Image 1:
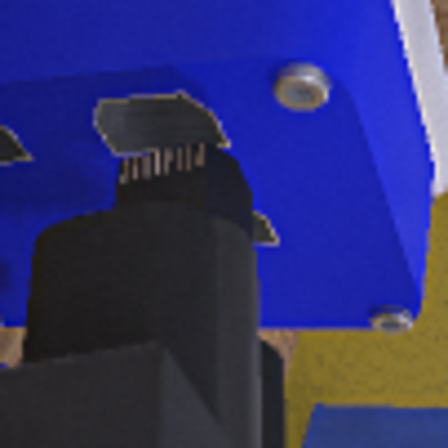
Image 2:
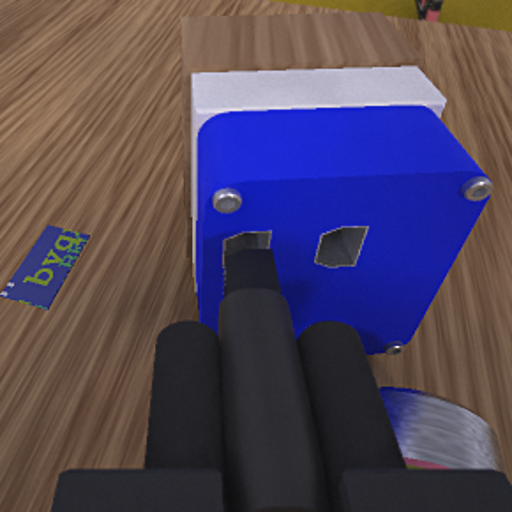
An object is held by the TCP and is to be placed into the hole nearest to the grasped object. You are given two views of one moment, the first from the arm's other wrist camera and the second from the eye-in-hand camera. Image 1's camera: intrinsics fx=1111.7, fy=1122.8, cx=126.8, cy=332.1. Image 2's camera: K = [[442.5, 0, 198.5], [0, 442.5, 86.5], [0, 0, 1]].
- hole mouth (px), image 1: [156, 124]
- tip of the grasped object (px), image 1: [177, 176]
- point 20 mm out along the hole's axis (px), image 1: [128, 252]
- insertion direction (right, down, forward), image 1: [0.19, -0.89, 0.40]
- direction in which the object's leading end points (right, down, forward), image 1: [0.04, -0.85, 0.53]
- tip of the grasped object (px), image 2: [246, 274]
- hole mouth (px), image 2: [245, 252]
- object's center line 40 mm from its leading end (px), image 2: [271, 471]
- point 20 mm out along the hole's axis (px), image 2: [259, 328]
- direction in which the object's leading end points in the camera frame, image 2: [0.00, -0.40, 0.92]
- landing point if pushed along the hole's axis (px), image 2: [241, 240]
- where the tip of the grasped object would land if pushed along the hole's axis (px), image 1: [190, 114]

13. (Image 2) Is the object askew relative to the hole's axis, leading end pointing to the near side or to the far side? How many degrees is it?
far side, 11°

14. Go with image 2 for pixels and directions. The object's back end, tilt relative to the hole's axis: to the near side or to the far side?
near side

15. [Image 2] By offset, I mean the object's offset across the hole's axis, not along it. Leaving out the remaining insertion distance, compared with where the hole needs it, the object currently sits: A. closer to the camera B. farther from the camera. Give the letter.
A

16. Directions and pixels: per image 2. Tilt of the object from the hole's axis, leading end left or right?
right

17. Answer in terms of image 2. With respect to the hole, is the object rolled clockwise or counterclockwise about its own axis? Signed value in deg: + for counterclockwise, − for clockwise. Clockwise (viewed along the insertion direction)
0

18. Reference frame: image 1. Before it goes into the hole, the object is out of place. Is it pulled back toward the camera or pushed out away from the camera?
Pulled back

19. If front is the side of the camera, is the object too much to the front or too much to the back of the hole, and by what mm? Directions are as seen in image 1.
Too much to the front, 4.0 mm.
